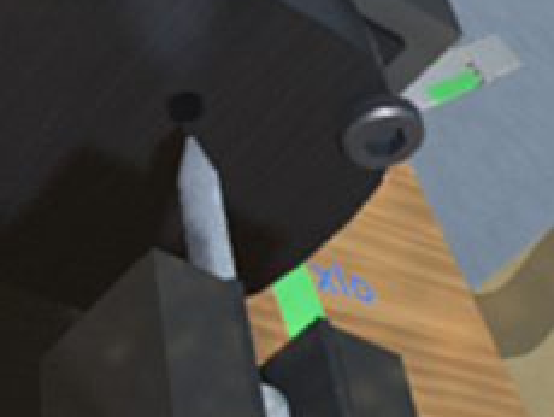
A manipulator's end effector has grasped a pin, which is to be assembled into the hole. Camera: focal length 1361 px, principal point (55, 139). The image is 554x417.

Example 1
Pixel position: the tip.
(190, 138)
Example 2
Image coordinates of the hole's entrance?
(185, 107)
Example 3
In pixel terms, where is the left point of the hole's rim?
(164, 111)
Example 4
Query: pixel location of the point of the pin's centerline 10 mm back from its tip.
(206, 234)
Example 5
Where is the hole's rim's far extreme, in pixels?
(187, 122)
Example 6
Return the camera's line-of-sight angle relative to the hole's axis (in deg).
42
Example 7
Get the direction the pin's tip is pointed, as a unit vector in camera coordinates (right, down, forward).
[-0.04, -0.68, 0.73]
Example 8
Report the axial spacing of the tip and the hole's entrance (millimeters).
4
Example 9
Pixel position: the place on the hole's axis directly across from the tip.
(190, 138)
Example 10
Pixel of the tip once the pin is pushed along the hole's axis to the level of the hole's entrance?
(185, 107)
